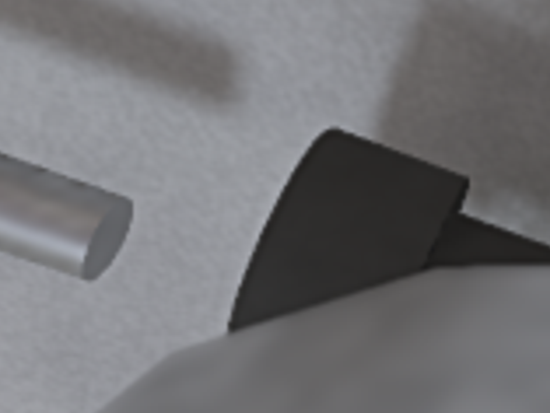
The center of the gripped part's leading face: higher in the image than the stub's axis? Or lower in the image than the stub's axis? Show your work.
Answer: Leading end at (281, 238), stub at (108, 239)
Gap along the axis ≈ 10.0 mm
Pushed straight on, it lands at (117, 179)
Its miss has a component of 60.1 px toward the top of the picture
Scale that way ≈ 16.11 px/mm
Offset = 60.1 / 16.11 = 3.7 mm
So: Higher
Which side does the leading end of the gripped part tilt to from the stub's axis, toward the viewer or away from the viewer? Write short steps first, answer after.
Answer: If it were straight, the gripped part would be seen about 77° from end-on
It's seen about 82° from end-on
Its rear end leans 82 - 77 = 5° away from the viewer, so its leading end points toward the viewer
So: Toward
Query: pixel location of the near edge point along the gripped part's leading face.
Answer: (262, 228)
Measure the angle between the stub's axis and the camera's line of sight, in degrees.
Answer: 73°
